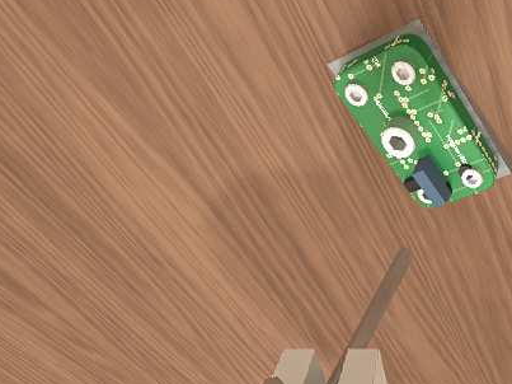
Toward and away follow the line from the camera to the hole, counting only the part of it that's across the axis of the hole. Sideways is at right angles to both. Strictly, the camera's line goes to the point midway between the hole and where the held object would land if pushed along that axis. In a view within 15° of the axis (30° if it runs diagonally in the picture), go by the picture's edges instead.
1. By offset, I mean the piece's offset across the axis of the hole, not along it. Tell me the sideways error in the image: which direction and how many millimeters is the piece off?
Right, 11.3 mm
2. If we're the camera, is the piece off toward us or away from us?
away from us
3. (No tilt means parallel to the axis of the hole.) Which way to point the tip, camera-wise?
Away from the camera.
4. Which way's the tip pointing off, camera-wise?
Toward the camera.
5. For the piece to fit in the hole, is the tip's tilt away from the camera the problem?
No
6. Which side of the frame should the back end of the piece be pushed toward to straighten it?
Right
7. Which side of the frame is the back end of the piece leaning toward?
Left
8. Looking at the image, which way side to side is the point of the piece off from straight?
Right
